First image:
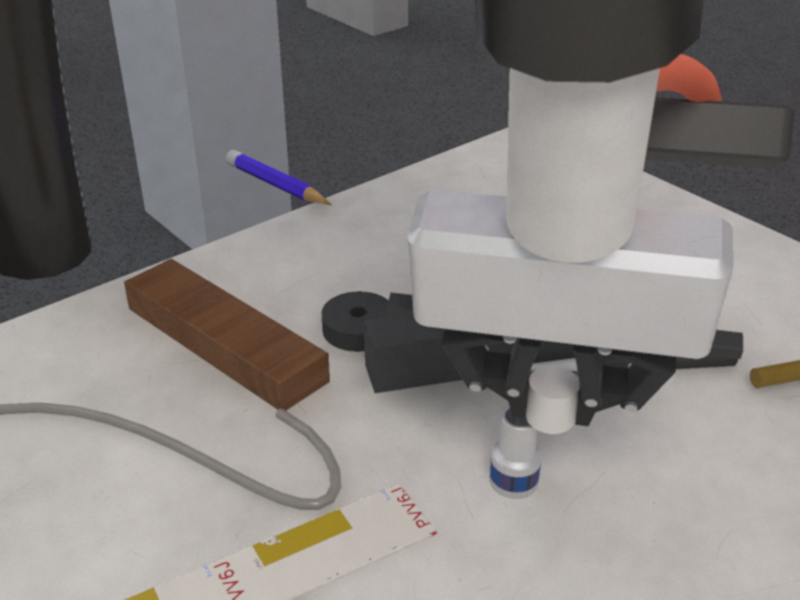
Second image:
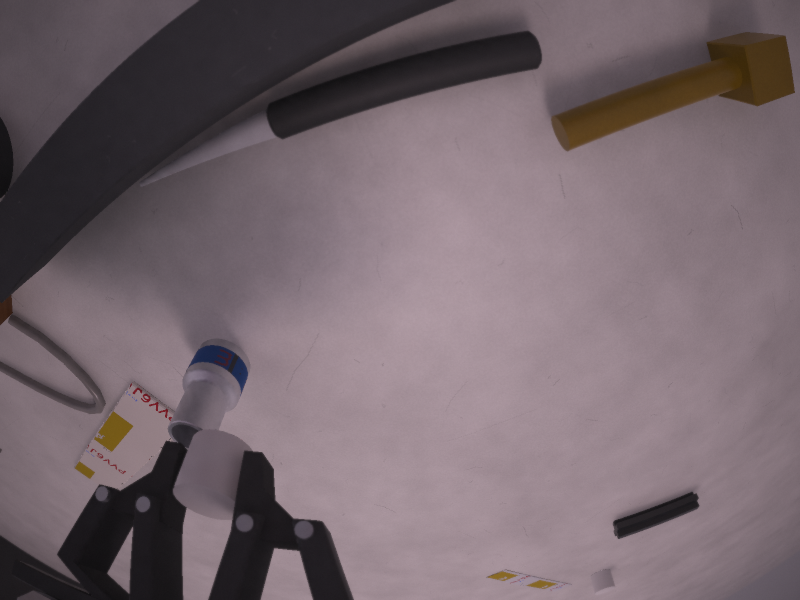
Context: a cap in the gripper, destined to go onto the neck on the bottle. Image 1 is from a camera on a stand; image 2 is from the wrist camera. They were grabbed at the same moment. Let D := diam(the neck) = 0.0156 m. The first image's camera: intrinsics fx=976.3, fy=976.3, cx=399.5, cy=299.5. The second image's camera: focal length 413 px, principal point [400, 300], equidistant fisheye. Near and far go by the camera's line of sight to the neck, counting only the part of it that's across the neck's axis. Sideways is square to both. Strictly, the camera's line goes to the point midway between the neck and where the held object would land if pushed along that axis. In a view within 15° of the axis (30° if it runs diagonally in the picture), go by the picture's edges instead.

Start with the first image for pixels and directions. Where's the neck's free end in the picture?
[520, 416]

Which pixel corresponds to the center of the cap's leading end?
[550, 417]

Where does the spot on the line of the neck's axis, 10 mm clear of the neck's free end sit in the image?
[521, 398]

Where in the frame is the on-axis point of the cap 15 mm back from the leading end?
[553, 389]

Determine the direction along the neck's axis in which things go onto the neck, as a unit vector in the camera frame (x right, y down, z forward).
[0.00, 0.82, 0.58]

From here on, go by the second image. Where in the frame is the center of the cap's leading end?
[223, 449]

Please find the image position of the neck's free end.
[189, 438]

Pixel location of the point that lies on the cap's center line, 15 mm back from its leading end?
[210, 490]

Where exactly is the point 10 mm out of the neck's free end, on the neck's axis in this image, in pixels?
[179, 462]

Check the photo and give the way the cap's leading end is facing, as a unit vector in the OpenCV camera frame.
[-0.02, -0.55, 0.84]

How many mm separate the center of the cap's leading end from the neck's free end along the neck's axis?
2.5 mm

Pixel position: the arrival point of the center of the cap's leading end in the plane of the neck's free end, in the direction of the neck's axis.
[225, 443]

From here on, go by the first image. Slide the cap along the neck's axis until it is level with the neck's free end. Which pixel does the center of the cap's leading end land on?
[549, 421]

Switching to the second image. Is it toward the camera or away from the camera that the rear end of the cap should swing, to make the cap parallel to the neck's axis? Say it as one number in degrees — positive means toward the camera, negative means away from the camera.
1.2

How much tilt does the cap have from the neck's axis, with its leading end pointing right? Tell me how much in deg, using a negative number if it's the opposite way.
-0.6
